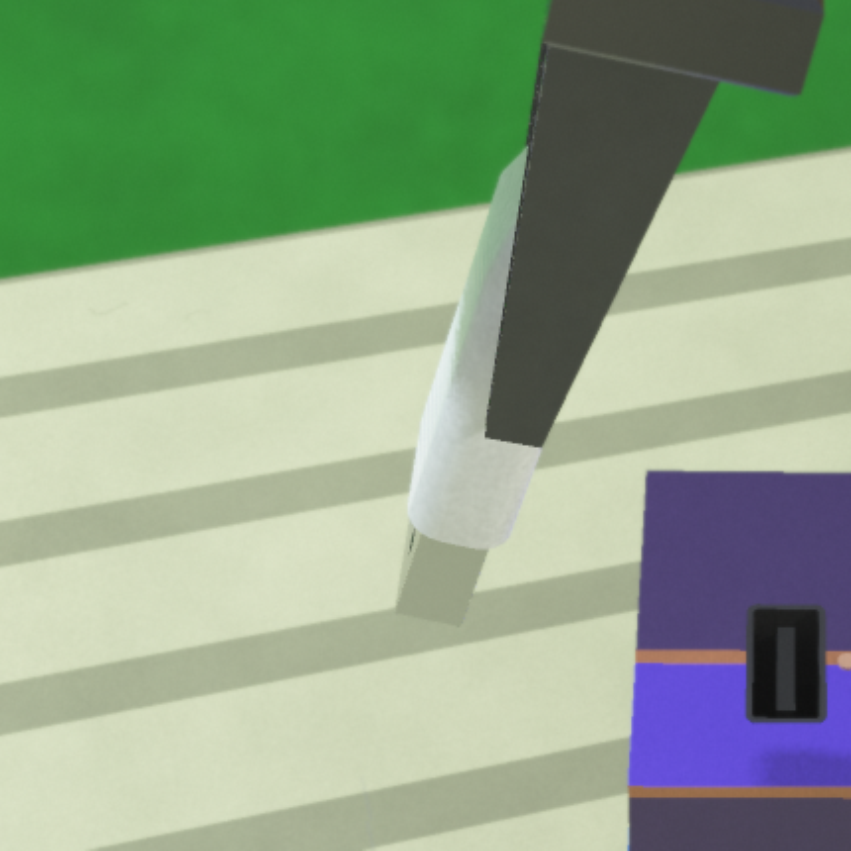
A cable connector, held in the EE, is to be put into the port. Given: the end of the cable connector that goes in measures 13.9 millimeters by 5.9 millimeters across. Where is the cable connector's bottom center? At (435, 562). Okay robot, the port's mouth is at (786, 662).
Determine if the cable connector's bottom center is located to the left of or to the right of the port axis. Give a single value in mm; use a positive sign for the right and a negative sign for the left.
-32.5

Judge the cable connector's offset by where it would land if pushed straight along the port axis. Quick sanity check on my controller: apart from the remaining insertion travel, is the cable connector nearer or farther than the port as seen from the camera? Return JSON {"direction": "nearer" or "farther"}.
{"direction": "nearer"}

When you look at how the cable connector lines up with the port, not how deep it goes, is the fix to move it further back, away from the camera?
Yes

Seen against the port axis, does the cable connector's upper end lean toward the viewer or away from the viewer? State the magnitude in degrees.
Toward, 4 deg

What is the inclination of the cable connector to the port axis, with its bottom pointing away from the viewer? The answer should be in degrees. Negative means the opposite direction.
4

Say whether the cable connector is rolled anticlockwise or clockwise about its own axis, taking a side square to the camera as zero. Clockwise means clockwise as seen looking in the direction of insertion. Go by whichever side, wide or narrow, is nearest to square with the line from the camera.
Anticlockwise

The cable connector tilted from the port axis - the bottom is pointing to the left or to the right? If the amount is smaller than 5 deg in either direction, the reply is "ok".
Left

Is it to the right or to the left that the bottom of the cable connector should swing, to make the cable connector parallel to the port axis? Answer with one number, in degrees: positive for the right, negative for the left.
16

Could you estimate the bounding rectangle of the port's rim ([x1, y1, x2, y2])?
[752, 609, 820, 718]

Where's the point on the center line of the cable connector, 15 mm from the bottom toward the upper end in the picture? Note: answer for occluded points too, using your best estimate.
(474, 449)

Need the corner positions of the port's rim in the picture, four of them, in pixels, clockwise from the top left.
(753, 609), (819, 609), (820, 718), (752, 718)

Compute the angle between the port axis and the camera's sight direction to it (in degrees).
43 deg

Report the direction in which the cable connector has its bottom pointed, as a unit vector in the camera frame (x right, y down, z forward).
[-0.32, 0.72, 0.62]

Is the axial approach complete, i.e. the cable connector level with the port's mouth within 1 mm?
No

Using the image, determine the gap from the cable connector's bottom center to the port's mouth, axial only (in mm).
28.2 mm

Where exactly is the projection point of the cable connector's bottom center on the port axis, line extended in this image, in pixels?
(791, 455)

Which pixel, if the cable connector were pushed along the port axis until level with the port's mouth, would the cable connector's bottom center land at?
(454, 772)
